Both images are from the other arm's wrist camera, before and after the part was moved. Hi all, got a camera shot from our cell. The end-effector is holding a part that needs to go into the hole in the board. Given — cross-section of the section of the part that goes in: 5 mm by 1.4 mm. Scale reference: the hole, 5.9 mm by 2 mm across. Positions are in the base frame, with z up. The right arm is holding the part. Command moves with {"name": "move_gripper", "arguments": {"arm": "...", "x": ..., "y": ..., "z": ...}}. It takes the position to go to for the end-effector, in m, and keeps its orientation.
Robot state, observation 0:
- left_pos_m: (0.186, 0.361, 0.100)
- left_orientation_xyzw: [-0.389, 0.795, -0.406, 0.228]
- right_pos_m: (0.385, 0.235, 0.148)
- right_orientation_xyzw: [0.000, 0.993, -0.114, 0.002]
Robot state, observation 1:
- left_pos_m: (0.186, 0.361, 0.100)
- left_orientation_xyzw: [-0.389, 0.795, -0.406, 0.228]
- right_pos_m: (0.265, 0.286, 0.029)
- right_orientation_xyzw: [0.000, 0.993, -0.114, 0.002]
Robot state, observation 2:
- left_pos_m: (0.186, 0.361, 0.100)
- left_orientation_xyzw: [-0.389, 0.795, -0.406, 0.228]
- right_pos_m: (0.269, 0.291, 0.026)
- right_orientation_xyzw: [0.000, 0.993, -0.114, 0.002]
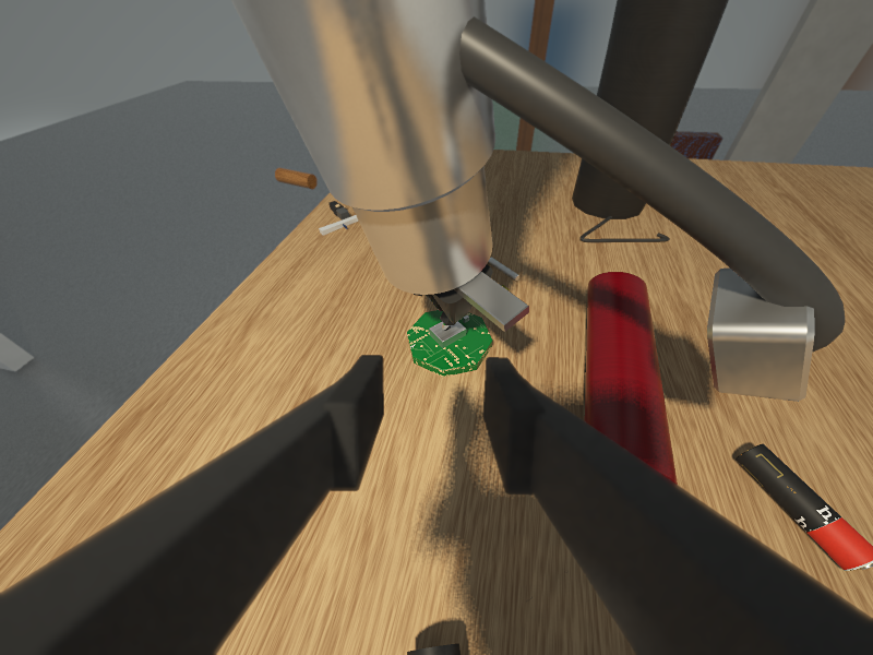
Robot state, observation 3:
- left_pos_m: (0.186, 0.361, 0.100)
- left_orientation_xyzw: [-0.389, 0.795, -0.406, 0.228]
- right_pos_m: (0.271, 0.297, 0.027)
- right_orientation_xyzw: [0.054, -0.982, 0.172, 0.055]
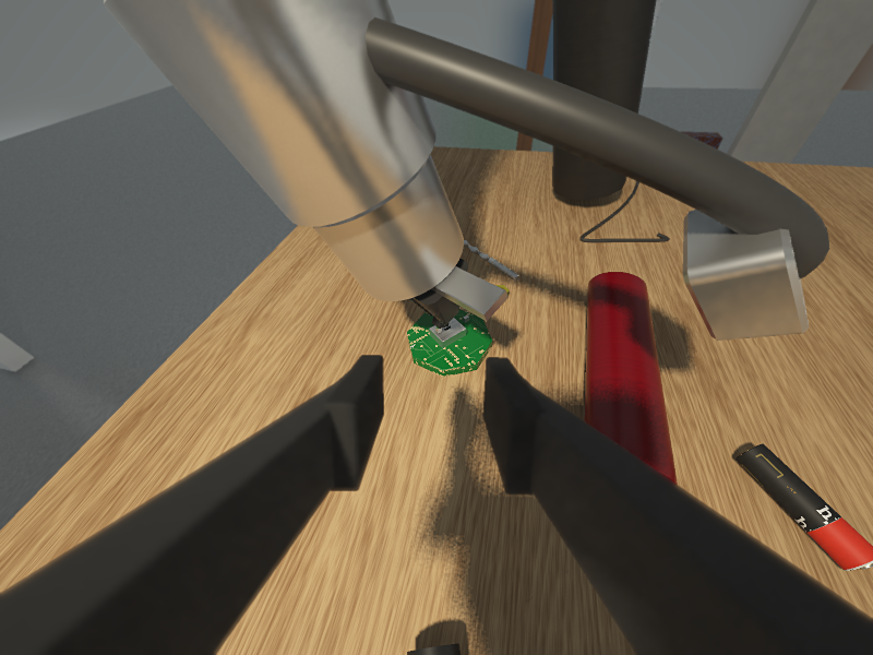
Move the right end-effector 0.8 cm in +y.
{"name": "move_gripper", "arguments": {"arm": "right", "x": 0.271, "y": 0.305, "z": 0.027}}
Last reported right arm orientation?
[0.054, -0.982, 0.172, 0.055]
